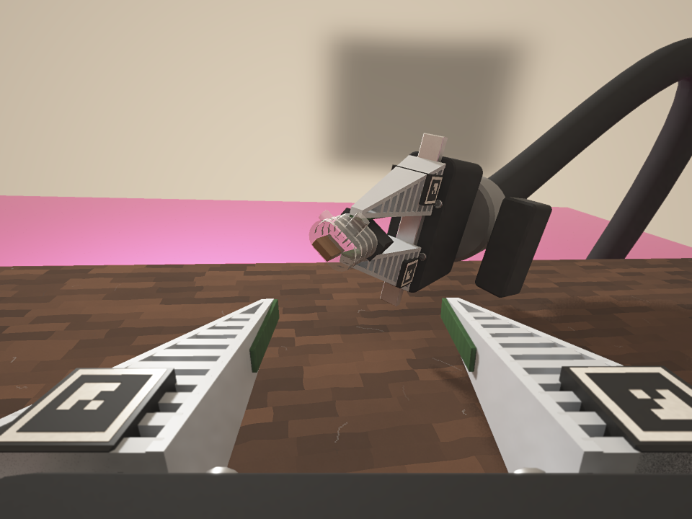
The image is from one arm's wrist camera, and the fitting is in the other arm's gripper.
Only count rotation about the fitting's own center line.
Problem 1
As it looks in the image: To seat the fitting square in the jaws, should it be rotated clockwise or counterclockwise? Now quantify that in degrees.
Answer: counterclockwise, 29.6 deg
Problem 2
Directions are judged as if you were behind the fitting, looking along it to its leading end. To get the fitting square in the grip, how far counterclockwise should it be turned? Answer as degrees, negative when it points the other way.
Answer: -29.6
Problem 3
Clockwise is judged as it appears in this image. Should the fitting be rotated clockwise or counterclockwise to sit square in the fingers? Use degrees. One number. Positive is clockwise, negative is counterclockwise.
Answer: -29.6
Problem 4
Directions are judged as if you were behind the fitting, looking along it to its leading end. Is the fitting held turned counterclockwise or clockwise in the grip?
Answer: counterclockwise
